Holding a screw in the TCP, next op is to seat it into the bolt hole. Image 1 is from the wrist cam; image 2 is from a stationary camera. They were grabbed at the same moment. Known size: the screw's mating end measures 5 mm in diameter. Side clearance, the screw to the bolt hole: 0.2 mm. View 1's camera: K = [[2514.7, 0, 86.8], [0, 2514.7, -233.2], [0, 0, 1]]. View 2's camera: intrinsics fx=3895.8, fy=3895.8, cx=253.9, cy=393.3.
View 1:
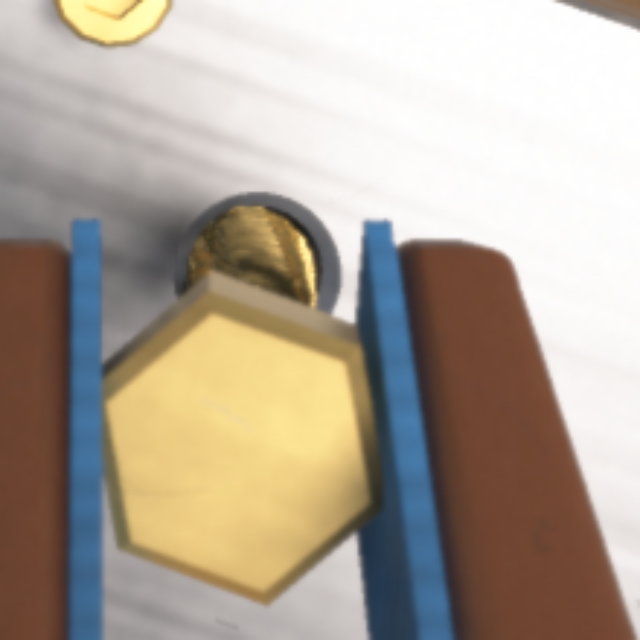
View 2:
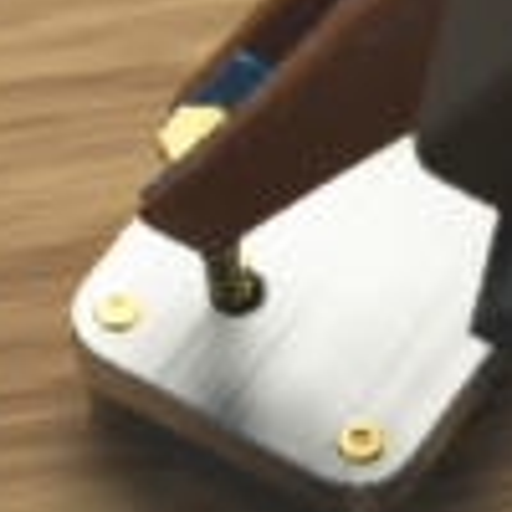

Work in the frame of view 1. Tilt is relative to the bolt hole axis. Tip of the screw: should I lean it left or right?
Left.
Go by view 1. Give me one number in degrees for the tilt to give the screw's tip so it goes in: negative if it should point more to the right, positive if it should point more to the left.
+4°
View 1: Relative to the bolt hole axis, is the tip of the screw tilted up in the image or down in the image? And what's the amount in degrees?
Down, 5 deg
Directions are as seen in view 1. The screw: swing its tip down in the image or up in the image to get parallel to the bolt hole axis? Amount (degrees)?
Up, 5 deg
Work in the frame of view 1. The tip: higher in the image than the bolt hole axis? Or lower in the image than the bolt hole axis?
Higher
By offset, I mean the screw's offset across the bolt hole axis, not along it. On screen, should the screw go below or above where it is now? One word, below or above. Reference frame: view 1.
below
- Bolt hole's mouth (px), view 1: (257, 275)
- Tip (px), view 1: (250, 267)
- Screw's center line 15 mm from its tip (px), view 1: (245, 346)
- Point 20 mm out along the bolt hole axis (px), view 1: (299, 435)
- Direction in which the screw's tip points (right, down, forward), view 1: [0.08, 0.02, 1.00]
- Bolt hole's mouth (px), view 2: (237, 290)
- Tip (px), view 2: (229, 283)
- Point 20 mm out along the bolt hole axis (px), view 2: (235, 183)
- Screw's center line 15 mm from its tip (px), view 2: (214, 210)
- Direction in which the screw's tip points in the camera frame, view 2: [0.10, 0.48, 0.87]
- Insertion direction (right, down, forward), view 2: [0.01, 0.53, 0.85]
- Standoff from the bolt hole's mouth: 0.2 cm
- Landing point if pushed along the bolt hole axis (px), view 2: (229, 292)
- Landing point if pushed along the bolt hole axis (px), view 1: (247, 256)
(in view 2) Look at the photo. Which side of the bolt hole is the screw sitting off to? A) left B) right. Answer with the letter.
A
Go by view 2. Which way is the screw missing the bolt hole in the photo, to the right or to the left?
It's missing it to the left.
